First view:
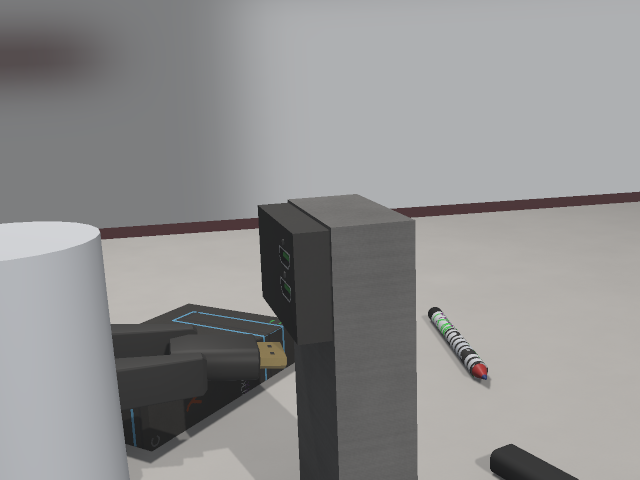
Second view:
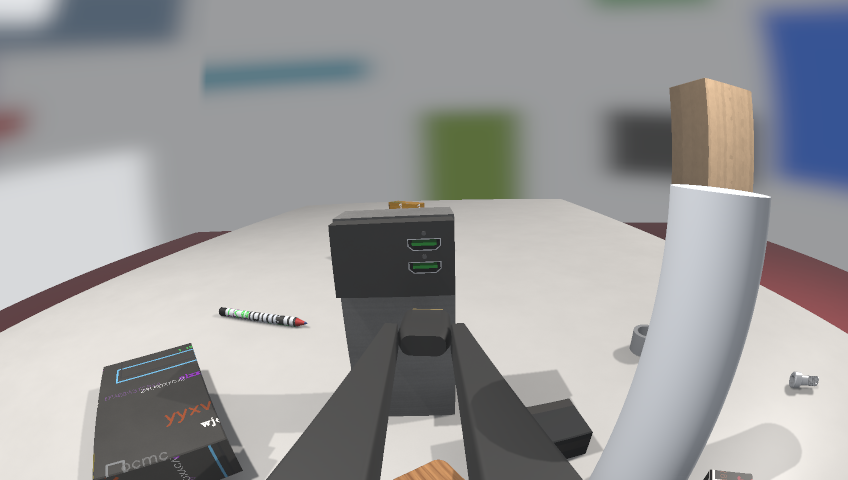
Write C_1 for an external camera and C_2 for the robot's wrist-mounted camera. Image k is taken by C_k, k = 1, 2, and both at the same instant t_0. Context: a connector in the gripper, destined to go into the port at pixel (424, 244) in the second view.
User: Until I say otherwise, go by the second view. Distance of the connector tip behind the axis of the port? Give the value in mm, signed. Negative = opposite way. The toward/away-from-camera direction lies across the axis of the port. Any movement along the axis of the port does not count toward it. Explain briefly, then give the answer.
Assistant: The second view: tip at (427, 313), port at (424, 244)
The first view: tip at (283, 356), port at (284, 257)
Let g be the gap along the axis, d the offset away from the second view's camera, and s the offset to the right in the second view
s ≈ 1.0 mm
In the second view it looks 32.3 mm out along the axis: 0.24 g + 0.97 d - 0.01 s = 32.3
In the first view it looks 3.4 mm out along the axis: 0.98 g + 0.05 d - 0.2 s = 3.4
Solving: g = 2.0 mm, d = 32.8 mm
=> 32.8
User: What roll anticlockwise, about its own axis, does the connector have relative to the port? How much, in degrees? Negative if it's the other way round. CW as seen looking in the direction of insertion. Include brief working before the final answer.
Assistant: Across its tip, its midline runs from (412, 312) to (442, 313)
Matched to the port, that would run from (412, 313) to (442, 313)
So it's rolled about 2° clockwise
=> -2
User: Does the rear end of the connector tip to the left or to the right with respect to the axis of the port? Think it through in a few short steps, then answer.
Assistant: Tip at (427, 313)
30 mm back along its center line: (424, 339)
If it were straight, that would be at (428, 345)
The difference has a component of 4.3 px to the left
At about 2.59 px/mm, that's 4.3 / 2.59 = 1.7 mm
Its rear end leans asin(1.7 / 30) = 3° that way, so its tip points to the right
=> Left
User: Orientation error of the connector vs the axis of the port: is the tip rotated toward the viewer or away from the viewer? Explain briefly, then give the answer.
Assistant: Tip at (427, 313)
30 mm back along its center line: (424, 339)
If it were straight, that would be at (428, 345)
The difference has a component of 6.6 px toward the viewer
At about 2.2 px/mm, that's 6.6 / 2.2 = 3.0 mm
Its rear end leans asin(3.0 / 30) = 6° that way, so its tip points away from the viewer
=> Away
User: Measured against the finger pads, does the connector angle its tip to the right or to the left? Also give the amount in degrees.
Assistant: 3° right
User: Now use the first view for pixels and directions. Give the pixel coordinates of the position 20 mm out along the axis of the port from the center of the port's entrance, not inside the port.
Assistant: (222, 263)
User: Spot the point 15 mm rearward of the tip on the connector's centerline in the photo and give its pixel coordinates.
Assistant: (237, 356)
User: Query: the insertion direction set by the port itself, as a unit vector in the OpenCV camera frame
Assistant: [0.96, -0.09, 0.25]
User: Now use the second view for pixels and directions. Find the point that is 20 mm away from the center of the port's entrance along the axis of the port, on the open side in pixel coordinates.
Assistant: (424, 256)
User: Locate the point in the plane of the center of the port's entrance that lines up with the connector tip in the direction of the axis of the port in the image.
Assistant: (427, 311)
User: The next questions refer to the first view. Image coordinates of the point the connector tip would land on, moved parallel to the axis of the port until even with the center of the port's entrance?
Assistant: (289, 355)
